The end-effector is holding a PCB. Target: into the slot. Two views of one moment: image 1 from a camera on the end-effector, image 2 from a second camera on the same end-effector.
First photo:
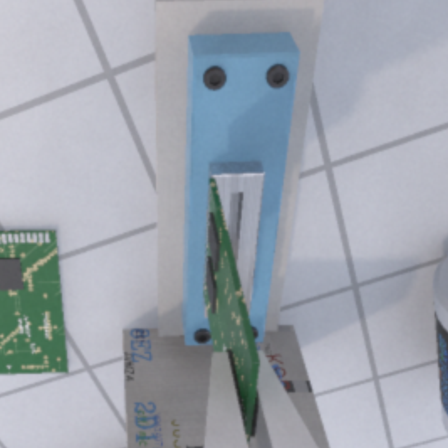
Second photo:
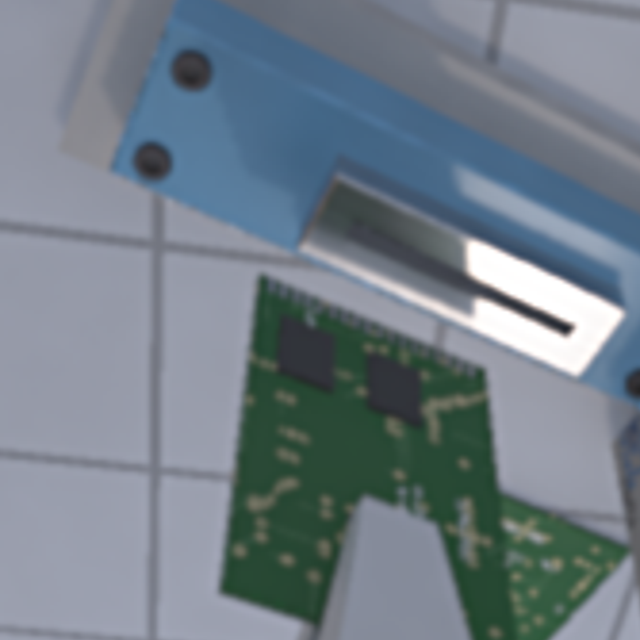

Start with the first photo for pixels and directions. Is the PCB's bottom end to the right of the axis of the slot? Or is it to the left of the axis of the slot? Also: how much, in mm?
left, 5.8 mm

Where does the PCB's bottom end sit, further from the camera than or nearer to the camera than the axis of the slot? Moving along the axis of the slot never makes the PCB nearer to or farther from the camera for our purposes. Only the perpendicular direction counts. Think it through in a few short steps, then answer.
The first photo: tip at (208, 238), slot at (232, 252)
The second photo: tip at (374, 325), slot at (465, 282)
Let g be the gap along the axis, d the offset away from the first photo's camera, and s the offset to the right in the first photo
s ≈ -5.8 mm
In the first photo it looks -5.1 mm out along the axis: 0.61 g + 0.79 d + 0.02 s = -5.1
In the second photo it looks -14.3 mm across the axis (right is positive): 0.94 d + 0.33 s = -14.3
Solving: g = 8.9 mm, d = -13.2 mm
So: nearer

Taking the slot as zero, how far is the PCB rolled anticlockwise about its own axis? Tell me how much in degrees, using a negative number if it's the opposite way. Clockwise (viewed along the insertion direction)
0

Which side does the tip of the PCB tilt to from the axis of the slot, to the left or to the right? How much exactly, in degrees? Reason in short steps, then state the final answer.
Tip at (208, 238)
50 mm back along its center line: (236, 370)
If it were straight, that would be at (234, 368)
The difference has a component of 1.4 px to the right
At about 4.42 px/mm, that's 1.4 / 4.42 = 0.3 mm
Its tail end leans asin(0.3 / 50) = 0° that way
So: 0 degrees

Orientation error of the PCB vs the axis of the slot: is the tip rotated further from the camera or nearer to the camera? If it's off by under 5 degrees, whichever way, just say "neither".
neither
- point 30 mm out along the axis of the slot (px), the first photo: (248, 319)
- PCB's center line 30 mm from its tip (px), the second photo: (375, 447)
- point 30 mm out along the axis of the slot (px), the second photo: (471, 395)
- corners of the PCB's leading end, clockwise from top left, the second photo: (260, 271), (485, 367), (481, 374), (256, 280)
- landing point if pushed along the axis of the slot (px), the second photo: (375, 294)
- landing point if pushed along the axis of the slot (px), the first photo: (205, 220)

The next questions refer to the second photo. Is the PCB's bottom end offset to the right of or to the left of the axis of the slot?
left

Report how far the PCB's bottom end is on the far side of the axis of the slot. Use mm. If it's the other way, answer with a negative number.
2.1

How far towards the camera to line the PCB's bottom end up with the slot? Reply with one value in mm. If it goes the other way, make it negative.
2.1
